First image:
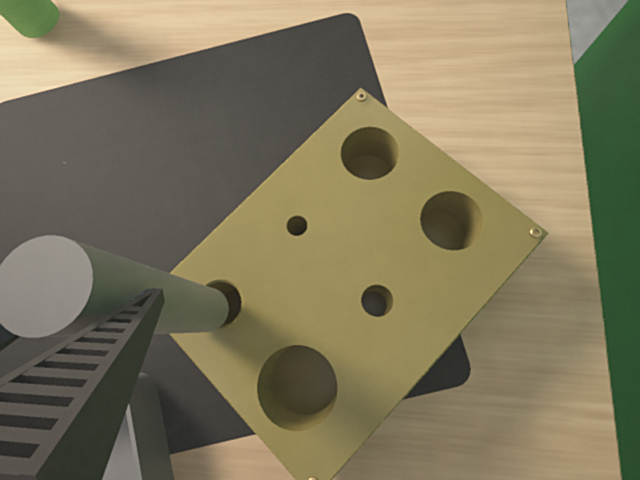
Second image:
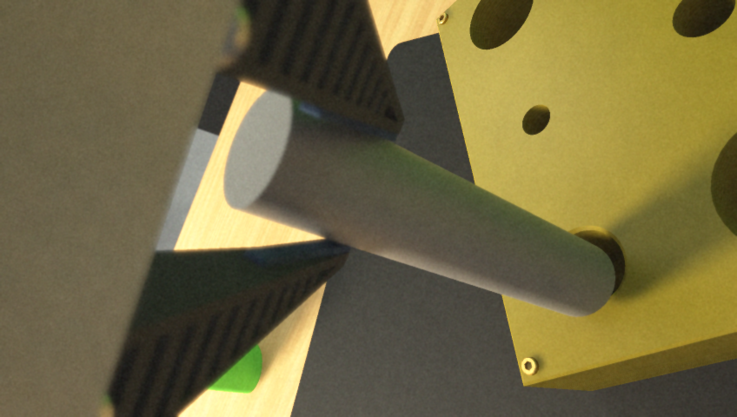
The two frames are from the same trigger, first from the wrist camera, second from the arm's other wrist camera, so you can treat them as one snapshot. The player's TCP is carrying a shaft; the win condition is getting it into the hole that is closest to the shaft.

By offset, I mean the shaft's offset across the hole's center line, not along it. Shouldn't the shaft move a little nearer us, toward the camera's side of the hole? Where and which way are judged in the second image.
No

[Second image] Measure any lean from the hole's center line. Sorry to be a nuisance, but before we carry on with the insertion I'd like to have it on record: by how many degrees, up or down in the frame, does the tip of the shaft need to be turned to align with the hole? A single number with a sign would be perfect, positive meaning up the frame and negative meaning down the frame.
+2.8°

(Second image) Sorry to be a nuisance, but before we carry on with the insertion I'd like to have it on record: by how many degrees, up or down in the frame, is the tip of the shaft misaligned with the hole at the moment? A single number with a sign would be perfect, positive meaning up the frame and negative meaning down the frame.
-2.8°

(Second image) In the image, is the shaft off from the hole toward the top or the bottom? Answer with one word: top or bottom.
bottom

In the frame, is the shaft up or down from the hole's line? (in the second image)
It's down from the line in the frame.

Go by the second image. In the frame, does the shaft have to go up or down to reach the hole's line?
It has to go up in the frame.
